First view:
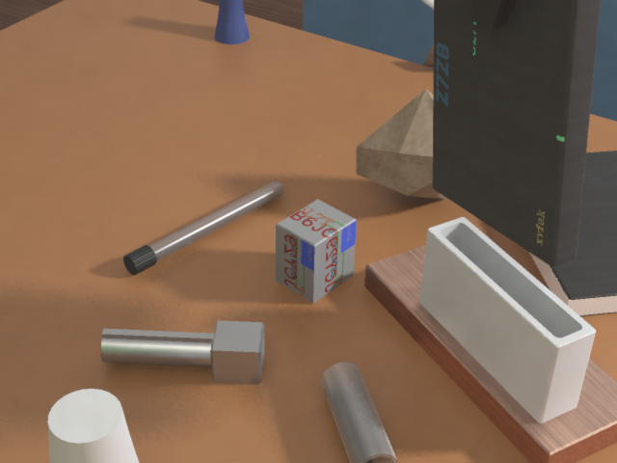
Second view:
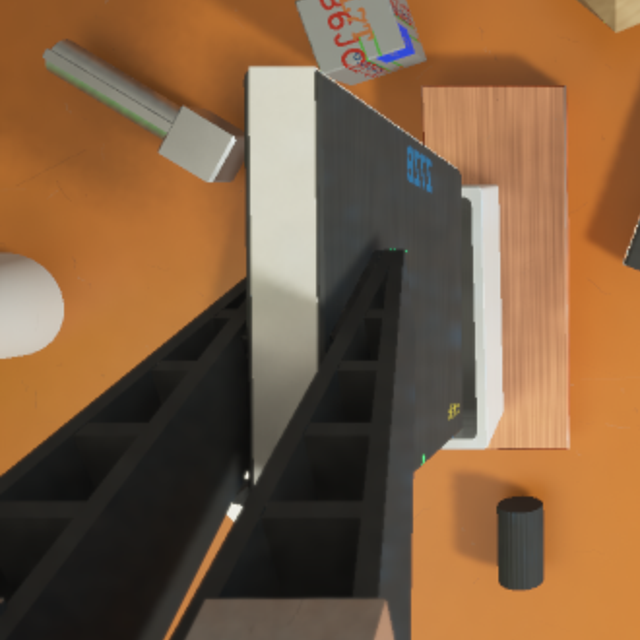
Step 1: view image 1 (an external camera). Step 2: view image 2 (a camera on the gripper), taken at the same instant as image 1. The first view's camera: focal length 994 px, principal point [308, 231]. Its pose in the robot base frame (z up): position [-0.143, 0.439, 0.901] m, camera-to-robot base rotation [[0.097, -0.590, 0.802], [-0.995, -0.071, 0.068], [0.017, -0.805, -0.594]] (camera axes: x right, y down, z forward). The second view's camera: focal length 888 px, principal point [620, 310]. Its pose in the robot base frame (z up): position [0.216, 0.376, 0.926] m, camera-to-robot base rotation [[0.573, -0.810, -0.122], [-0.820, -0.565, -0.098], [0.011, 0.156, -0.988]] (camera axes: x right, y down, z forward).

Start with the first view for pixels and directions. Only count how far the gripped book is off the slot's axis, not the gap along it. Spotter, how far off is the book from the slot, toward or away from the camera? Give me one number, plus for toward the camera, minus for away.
-6.6 mm
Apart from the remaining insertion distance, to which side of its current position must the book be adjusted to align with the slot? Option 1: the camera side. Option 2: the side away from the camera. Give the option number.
1
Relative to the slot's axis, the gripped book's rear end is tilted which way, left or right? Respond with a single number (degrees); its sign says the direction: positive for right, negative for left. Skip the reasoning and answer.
-6
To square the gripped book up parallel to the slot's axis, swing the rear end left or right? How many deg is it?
6° right
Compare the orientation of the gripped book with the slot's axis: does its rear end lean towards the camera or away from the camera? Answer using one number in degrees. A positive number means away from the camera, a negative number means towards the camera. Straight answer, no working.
5
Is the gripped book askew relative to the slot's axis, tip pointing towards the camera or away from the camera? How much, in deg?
5° towards
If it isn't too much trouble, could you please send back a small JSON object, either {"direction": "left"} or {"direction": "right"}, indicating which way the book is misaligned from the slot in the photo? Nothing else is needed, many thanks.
{"direction": "left"}
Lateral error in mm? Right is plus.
-5.9 mm
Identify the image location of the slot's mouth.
[506, 276]
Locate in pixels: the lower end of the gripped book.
[499, 221]
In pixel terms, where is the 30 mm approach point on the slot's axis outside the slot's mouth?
[517, 210]
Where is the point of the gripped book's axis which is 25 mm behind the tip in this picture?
[502, 160]
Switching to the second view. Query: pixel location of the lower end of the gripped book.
[441, 301]
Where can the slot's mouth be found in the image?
[453, 320]
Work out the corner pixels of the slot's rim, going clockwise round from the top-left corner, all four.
[428, 197], [471, 197], [477, 439], [436, 439]
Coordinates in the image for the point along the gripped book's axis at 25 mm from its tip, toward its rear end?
[420, 302]
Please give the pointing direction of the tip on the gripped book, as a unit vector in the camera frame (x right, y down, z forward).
[0.00, -0.03, 1.00]
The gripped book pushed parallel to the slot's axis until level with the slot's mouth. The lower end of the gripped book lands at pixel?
[453, 291]
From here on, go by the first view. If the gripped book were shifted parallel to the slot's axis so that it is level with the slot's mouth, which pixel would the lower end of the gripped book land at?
[492, 263]
